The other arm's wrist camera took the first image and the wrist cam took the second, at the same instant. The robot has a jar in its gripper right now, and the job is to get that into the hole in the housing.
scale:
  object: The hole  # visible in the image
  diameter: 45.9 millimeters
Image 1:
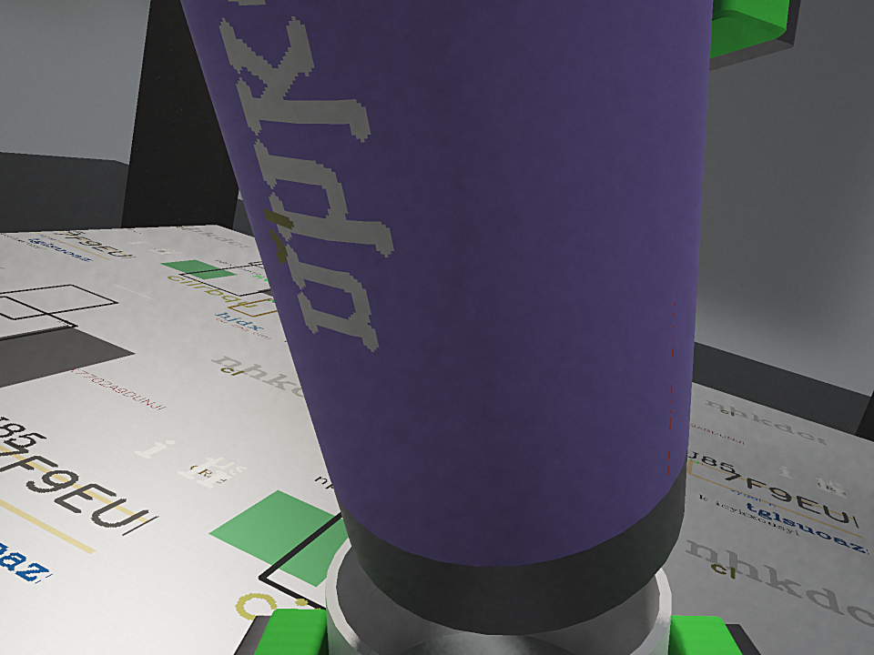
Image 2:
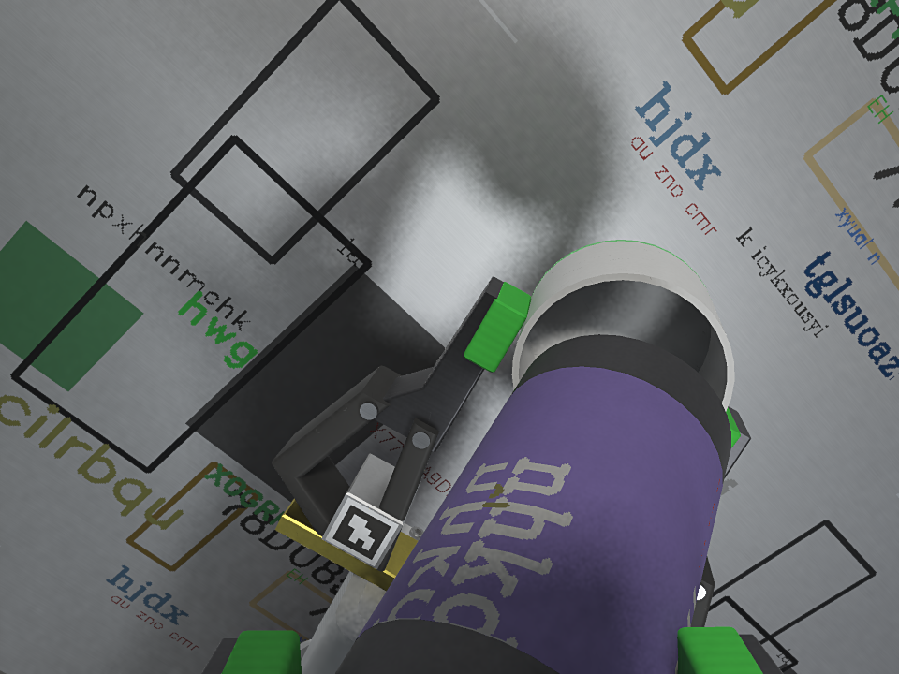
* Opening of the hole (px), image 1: [495, 572]
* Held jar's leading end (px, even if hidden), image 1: [511, 496]
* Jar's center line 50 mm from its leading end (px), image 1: [465, 141]
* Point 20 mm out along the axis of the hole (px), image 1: [497, 446]
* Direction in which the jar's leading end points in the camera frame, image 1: [0.14, 0.83, 0.54]
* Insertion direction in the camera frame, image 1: [0.01, 0.96, 0.27]
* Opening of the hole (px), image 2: [620, 377]
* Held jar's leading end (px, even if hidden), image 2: [621, 420]
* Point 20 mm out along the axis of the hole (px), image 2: [621, 417]
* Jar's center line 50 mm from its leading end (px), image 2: [542, 606]
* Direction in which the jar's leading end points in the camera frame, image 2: [0.42, -0.52, 0.75]
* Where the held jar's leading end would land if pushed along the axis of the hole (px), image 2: [619, 392]
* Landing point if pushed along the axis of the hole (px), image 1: [509, 586]
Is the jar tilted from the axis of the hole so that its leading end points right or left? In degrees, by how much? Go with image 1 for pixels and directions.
Right, 6°
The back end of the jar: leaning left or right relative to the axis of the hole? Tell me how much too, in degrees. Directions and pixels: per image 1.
Left, 6°
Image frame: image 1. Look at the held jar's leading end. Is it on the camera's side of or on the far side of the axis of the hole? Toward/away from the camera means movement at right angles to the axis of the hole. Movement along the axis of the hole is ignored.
Camera's side
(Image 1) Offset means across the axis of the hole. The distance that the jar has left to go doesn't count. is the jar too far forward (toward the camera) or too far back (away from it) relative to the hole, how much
too far forward, 3.0 mm
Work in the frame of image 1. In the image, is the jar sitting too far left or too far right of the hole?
Right
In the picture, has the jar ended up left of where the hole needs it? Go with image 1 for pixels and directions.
No
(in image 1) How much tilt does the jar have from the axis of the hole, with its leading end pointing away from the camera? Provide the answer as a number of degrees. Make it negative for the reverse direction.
18
